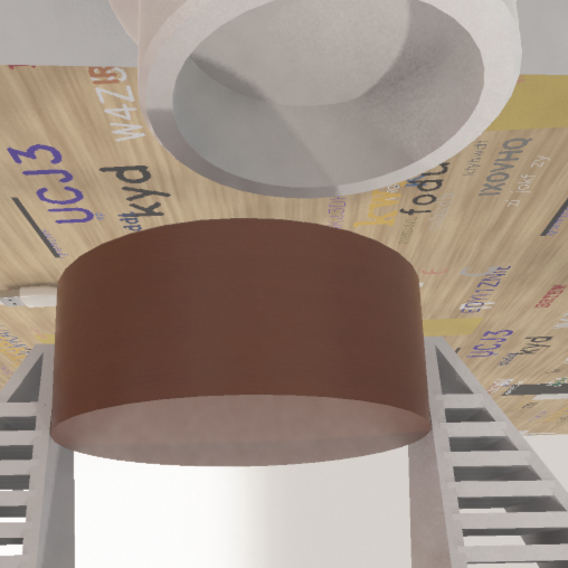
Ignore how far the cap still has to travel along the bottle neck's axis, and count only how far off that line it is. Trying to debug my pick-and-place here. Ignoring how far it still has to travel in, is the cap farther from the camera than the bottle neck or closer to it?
Farther
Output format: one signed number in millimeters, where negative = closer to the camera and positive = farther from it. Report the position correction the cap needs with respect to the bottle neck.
-19.6
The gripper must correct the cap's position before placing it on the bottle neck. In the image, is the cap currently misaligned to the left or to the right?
To the left
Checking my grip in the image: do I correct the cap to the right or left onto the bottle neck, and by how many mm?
Right, 13.4 mm
